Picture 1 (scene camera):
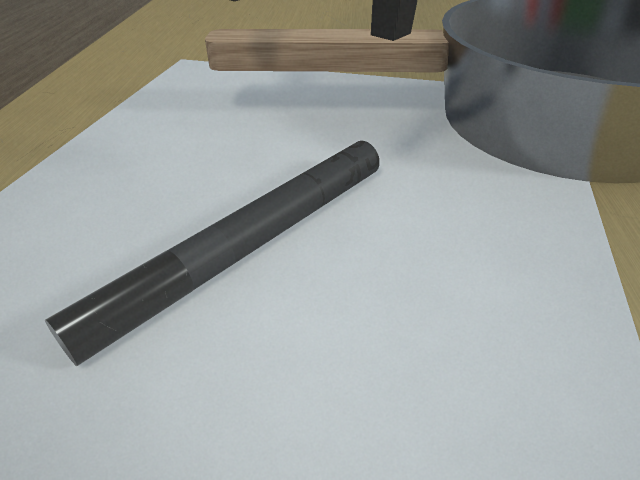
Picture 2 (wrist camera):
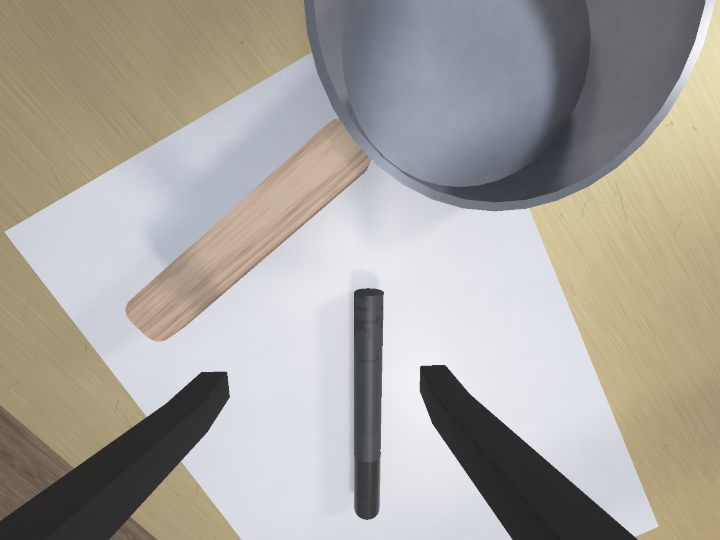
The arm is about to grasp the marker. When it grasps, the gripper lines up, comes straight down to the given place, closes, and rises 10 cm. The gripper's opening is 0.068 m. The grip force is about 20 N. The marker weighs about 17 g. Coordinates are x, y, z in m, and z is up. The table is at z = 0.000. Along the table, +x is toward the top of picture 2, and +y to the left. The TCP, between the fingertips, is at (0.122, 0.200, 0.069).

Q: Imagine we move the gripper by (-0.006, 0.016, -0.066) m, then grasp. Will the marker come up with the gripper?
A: No.
